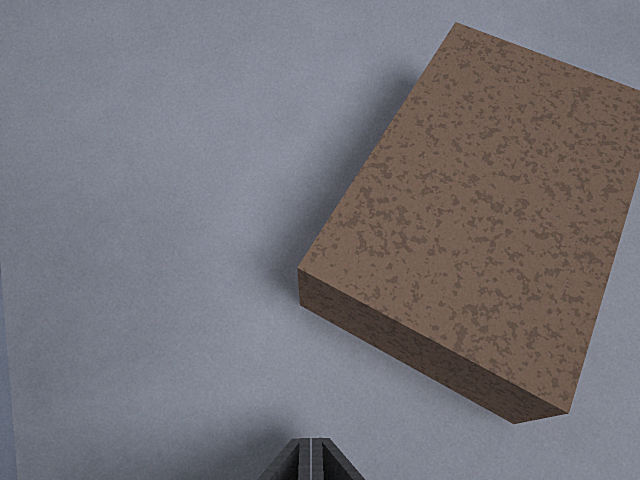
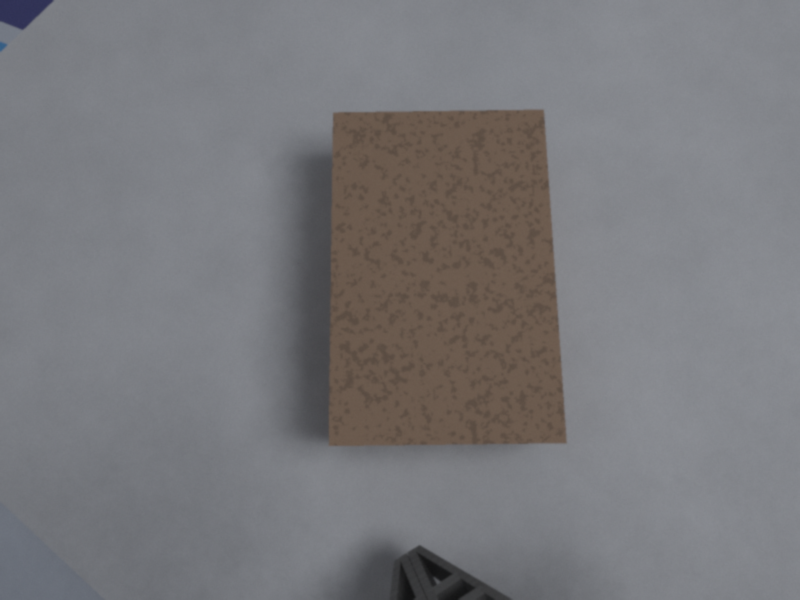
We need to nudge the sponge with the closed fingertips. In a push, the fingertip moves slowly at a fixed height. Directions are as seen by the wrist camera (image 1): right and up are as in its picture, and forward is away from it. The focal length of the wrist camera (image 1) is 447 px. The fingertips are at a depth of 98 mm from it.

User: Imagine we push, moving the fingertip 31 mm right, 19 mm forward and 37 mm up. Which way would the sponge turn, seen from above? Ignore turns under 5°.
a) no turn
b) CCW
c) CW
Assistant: a
